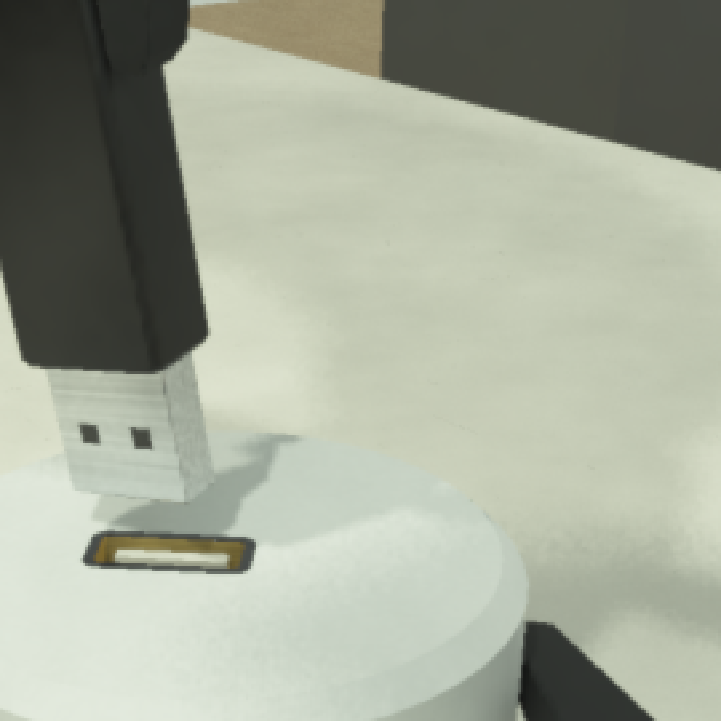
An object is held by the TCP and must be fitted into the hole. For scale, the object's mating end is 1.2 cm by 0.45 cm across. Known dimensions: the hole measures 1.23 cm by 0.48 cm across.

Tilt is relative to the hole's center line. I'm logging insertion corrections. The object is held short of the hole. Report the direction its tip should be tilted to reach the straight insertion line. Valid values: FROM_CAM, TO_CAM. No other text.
FROM_CAM

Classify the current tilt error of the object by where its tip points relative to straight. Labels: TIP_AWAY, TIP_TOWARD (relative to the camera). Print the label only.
TIP_TOWARD

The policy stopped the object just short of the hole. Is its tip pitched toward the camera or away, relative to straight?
Its tip is pitched toward the camera.

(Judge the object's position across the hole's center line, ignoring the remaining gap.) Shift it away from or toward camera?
Toward

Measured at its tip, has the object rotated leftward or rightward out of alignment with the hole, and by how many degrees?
Rightward, 8.5°

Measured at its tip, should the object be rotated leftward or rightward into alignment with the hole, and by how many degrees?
Leftward, 8.5°

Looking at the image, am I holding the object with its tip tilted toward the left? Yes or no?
No

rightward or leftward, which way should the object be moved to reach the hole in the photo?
rightward

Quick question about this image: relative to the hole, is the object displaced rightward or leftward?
It's displaced leftward.

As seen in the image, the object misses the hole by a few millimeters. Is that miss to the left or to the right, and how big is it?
To the left, 2.0 mm

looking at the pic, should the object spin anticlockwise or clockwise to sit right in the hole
anticlockwise

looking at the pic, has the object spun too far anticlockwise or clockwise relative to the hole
clockwise

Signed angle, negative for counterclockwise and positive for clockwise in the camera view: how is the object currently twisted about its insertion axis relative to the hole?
24.4°
